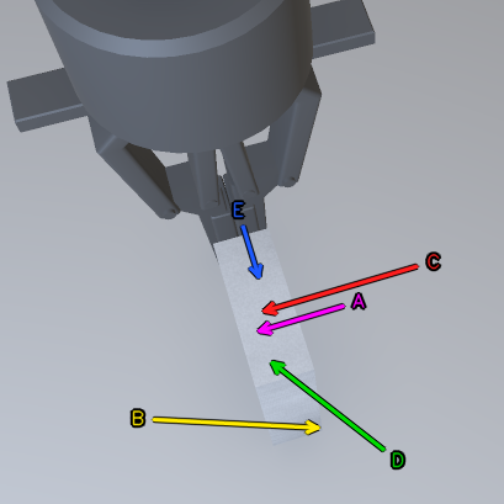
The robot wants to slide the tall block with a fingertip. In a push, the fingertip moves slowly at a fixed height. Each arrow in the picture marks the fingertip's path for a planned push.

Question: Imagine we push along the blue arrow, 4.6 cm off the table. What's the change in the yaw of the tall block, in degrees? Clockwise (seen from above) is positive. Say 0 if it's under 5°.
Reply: 0
